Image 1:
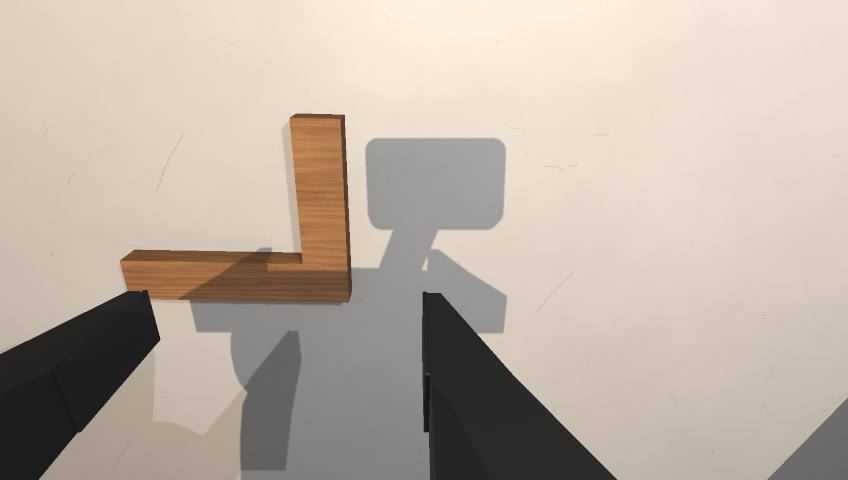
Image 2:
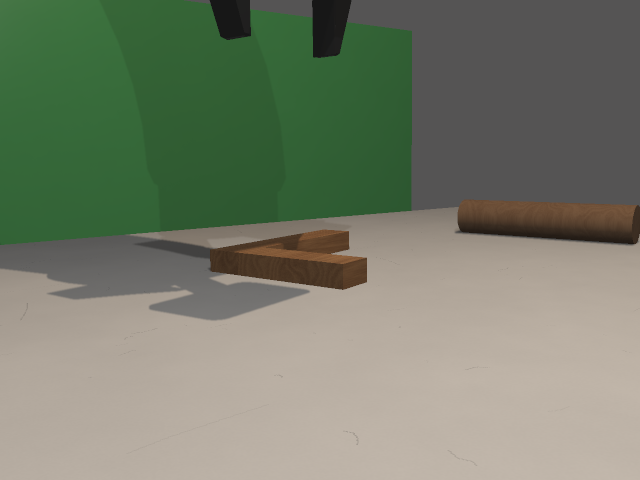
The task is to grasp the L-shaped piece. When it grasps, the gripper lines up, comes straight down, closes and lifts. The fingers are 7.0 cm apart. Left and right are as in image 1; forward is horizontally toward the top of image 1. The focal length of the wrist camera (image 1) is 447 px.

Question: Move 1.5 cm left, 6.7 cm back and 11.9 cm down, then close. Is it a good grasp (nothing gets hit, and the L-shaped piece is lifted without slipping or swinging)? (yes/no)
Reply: no

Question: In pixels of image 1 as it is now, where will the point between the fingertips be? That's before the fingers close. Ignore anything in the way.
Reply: [331, 297]
